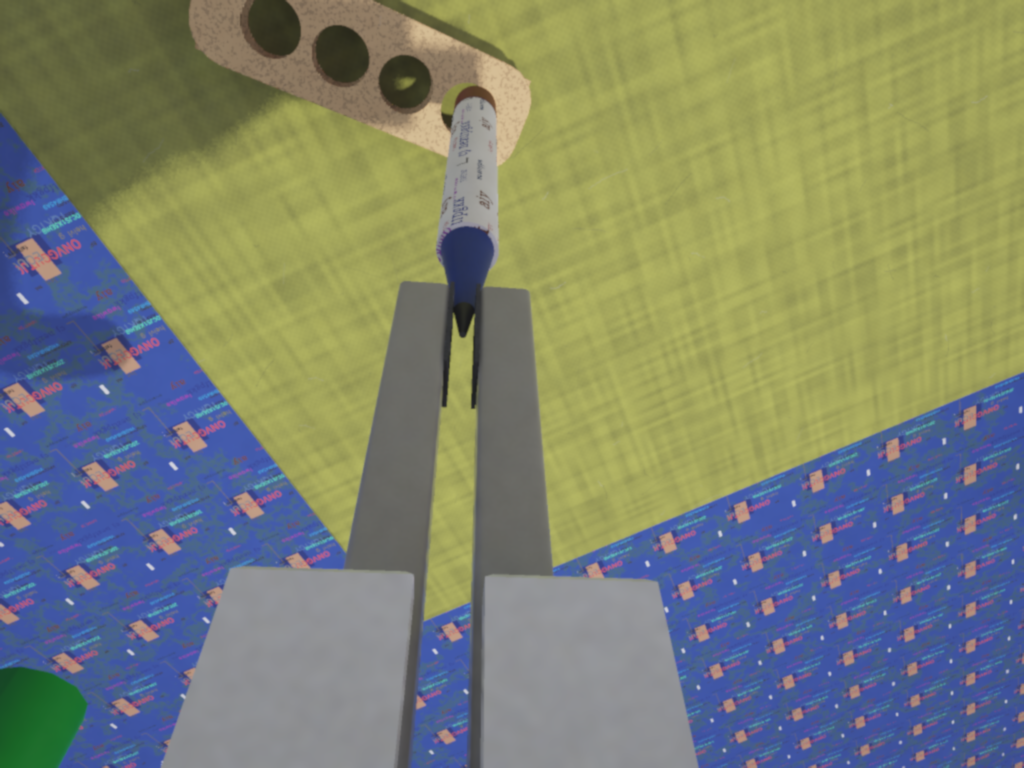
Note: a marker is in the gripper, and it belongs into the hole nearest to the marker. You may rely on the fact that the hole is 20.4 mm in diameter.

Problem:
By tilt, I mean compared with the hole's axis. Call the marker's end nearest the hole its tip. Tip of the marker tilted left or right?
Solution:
Right

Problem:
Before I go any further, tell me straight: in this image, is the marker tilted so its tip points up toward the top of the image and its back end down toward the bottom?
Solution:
Yes

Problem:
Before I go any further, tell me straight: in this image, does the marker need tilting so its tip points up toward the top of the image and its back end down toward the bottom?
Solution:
No

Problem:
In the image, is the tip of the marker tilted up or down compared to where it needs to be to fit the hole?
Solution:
up

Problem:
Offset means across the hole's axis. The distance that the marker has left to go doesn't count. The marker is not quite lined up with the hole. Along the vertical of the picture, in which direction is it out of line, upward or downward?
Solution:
Upward

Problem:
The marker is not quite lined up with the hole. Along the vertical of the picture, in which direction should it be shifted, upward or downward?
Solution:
Downward

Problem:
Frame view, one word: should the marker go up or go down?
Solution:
down
